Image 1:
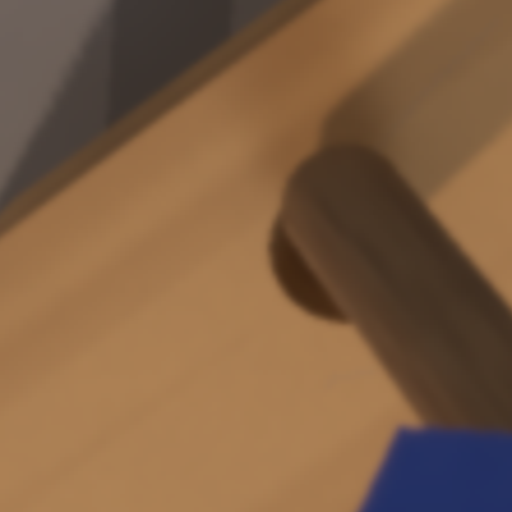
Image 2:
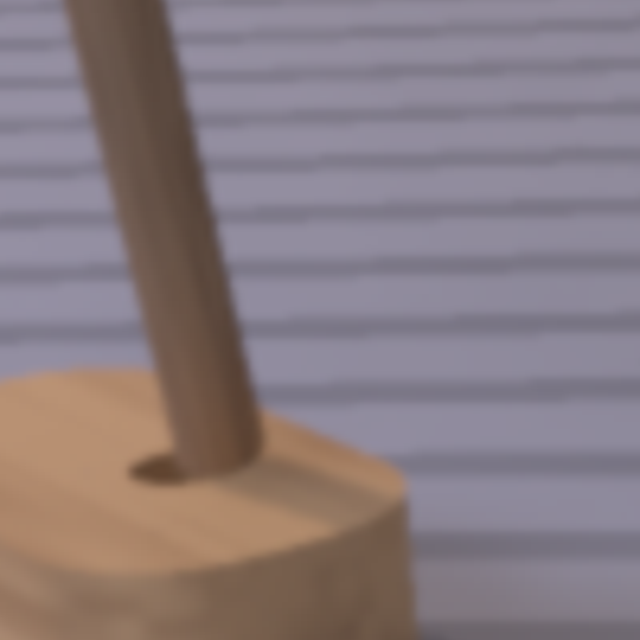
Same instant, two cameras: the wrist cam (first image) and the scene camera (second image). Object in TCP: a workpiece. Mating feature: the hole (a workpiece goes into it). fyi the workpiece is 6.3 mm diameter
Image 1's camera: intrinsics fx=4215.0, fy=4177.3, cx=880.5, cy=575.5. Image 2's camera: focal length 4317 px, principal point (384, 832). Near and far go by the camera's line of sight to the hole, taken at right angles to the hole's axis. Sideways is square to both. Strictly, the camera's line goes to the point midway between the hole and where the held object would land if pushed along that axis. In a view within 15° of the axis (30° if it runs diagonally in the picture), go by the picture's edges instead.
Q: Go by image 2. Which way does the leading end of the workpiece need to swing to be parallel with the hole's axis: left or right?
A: Left

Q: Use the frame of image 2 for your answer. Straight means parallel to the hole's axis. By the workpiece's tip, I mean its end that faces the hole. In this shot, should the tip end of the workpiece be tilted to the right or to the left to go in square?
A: It should be tilted to the left.

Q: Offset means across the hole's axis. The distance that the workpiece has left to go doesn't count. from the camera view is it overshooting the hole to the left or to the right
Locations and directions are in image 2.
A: to the right

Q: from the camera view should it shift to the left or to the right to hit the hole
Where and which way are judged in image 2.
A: to the left

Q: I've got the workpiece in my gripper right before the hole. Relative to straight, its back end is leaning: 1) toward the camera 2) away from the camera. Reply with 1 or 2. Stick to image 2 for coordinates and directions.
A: 1

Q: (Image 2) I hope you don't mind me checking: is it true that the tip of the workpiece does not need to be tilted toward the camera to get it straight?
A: No

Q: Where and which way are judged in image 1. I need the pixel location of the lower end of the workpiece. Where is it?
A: (342, 202)

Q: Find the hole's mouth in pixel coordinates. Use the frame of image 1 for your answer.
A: (344, 251)

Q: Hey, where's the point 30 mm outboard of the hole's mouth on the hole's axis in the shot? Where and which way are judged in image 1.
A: (261, 418)

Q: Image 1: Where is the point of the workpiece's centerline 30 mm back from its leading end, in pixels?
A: (492, 397)

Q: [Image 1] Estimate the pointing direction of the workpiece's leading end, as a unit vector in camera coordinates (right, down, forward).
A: [-0.33, -0.36, 0.87]

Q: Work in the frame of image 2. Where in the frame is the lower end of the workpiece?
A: (221, 450)

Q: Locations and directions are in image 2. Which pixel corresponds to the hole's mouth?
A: (183, 467)

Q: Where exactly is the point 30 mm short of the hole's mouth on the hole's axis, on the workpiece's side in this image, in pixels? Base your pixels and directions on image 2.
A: (139, 29)

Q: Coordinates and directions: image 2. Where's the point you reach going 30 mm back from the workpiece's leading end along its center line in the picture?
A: (131, 74)

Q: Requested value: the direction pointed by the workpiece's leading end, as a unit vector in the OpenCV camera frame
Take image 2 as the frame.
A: [0.16, 0.73, 0.66]

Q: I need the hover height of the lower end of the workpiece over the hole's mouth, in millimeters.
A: 1 mm

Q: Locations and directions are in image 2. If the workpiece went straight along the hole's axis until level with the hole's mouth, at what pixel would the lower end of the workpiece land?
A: (223, 466)

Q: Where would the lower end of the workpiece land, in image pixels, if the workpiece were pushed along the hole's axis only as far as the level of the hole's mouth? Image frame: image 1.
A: (344, 197)
